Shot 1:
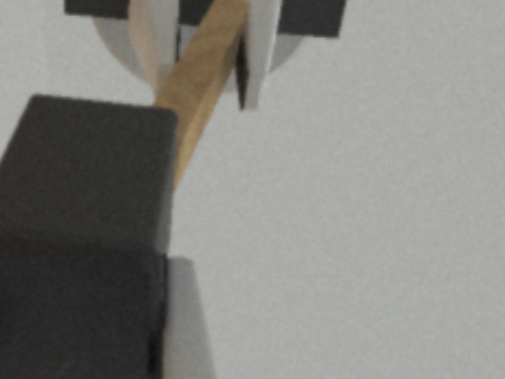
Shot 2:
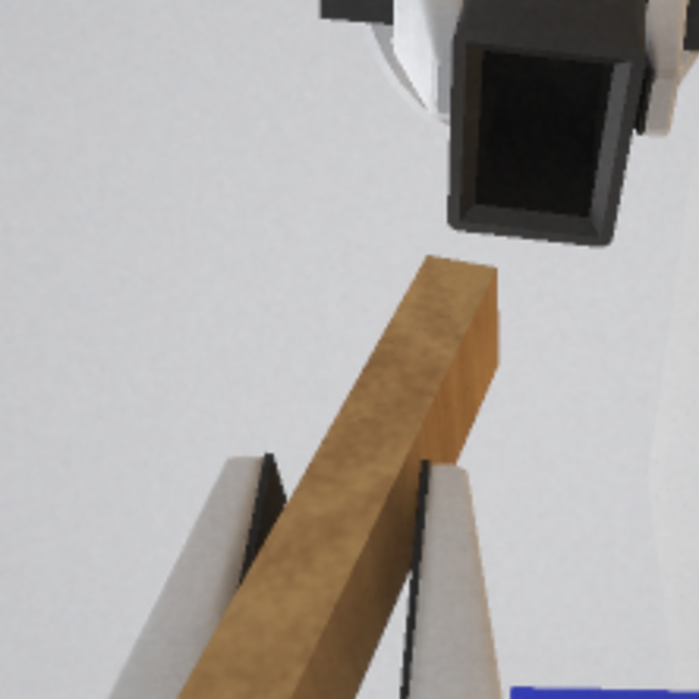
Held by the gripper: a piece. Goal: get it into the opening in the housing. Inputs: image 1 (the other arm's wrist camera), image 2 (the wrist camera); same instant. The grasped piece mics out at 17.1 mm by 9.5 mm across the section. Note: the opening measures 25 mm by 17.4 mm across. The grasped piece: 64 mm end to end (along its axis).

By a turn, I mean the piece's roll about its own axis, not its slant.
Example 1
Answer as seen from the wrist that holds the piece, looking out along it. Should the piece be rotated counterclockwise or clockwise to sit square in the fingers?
clockwise

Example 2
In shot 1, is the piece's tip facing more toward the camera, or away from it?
toward

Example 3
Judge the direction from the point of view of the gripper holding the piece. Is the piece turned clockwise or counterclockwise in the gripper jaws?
counterclockwise
